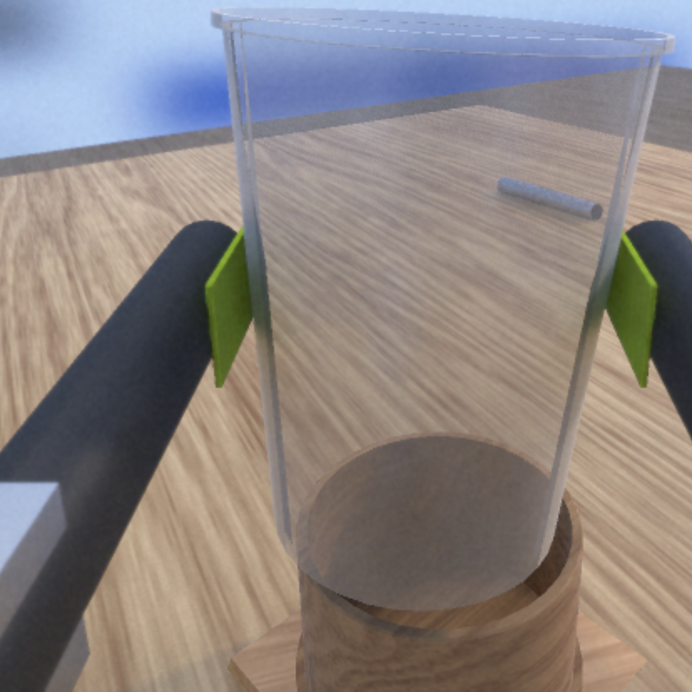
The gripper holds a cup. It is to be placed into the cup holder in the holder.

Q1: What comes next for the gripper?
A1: Tilt the cup's tail end 3° left and 4° toward the camera, pivoting on its leading end. Move the cup 5 mm right and 14 mm away from the camera. Then guide it straight in.
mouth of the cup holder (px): (439, 517)
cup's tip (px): (415, 504)
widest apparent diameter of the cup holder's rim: 265 px
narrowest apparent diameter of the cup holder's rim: 192 px
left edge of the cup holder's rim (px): (308, 518)
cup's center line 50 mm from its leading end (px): (430, 241)
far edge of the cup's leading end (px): (416, 429)
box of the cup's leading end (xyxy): [275, 429, 554, 610]
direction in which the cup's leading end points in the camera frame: [-0.05, 0.97, 0.25]
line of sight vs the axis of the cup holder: 48°
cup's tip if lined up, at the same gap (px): (439, 456)
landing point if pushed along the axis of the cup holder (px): (415, 569)
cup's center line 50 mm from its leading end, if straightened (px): (413, 249)
